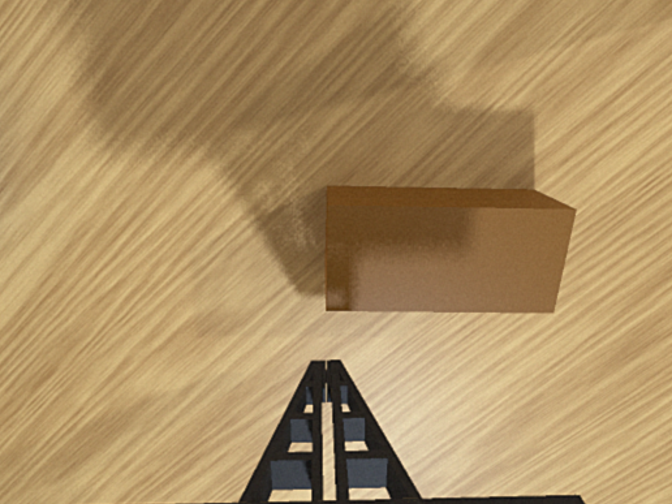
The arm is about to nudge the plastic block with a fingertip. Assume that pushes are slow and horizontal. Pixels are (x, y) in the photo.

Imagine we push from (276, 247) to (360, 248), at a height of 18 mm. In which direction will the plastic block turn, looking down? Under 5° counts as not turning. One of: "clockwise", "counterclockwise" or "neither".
neither
